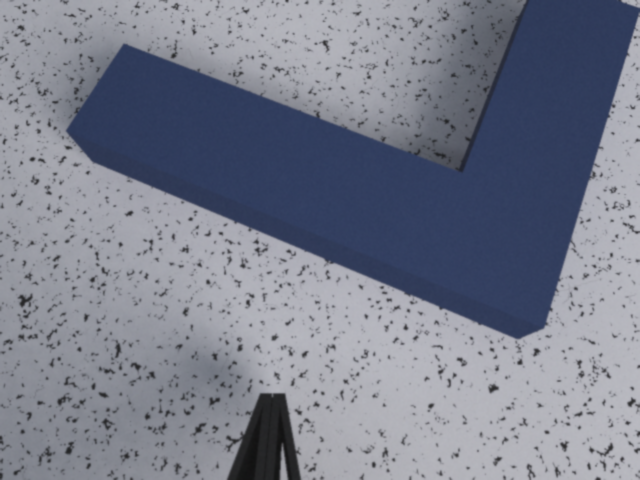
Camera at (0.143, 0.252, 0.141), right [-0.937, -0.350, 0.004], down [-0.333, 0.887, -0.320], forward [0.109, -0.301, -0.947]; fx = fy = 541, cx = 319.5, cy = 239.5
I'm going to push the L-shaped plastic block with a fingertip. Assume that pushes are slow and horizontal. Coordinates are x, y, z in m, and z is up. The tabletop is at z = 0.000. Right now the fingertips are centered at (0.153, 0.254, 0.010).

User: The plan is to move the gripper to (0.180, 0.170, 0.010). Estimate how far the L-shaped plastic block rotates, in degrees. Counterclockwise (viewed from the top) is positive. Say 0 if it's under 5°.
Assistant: -33

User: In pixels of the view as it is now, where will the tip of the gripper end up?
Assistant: (295, 84)

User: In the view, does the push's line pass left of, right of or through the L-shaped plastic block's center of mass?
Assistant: Left of it
